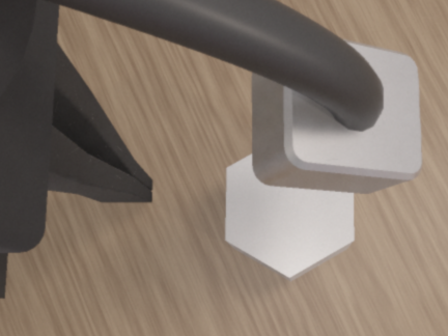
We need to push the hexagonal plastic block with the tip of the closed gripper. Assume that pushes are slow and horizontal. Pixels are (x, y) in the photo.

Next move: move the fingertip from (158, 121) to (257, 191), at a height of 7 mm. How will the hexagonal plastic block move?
It slides along with almost no turn.
